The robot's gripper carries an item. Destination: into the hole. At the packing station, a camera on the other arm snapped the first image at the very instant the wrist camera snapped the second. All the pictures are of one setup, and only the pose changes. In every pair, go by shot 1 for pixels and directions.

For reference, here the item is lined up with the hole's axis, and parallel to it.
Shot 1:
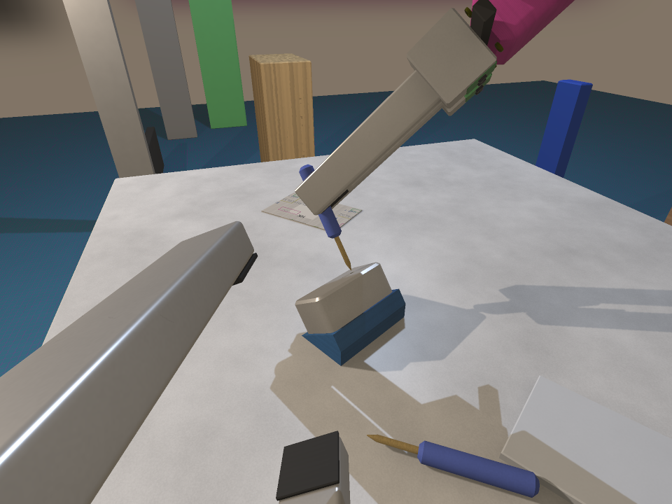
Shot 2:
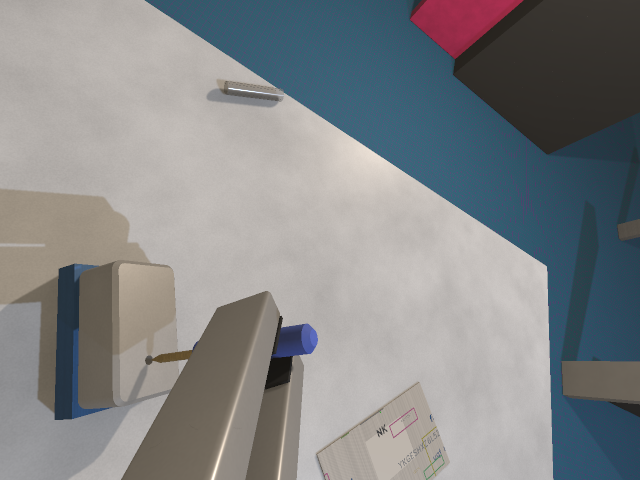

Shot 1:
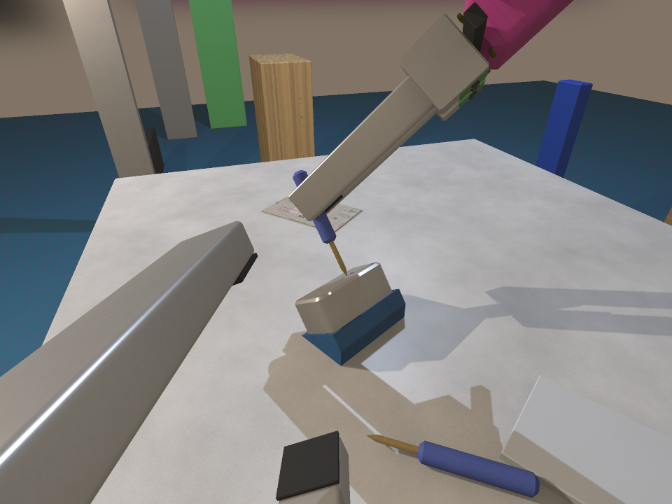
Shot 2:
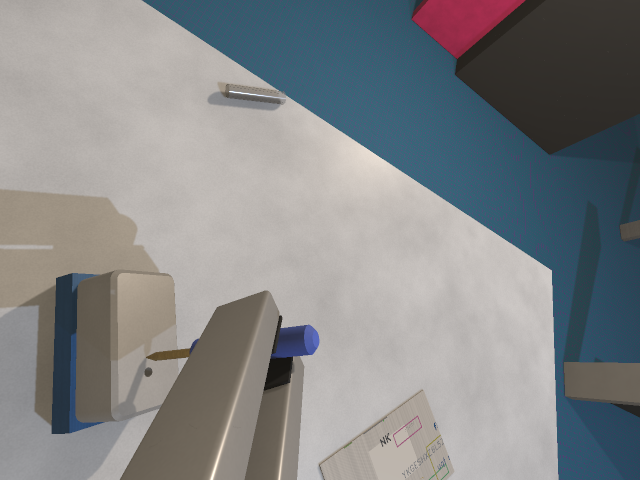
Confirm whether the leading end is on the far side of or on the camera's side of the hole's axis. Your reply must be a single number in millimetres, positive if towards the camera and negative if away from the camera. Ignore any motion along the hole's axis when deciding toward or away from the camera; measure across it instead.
+4.0
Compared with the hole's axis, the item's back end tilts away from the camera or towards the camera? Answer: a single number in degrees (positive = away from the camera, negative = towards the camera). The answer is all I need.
+3
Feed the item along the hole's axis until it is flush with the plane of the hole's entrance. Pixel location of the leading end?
[347, 276]
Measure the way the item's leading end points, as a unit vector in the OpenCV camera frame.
[0.43, 0.90, 0.02]
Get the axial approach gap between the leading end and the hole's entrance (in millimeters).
0.2
